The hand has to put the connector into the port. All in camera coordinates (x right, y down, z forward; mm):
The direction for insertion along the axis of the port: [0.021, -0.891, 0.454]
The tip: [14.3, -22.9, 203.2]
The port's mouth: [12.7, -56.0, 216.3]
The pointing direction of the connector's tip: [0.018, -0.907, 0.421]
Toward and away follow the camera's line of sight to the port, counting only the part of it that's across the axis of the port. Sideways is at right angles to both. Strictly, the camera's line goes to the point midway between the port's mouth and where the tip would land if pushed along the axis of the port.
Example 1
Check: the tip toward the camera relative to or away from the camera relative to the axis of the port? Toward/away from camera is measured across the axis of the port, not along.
away

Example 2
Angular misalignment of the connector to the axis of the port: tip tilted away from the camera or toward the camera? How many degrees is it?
toward, 2°

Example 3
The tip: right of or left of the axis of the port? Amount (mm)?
right, 2.1 mm
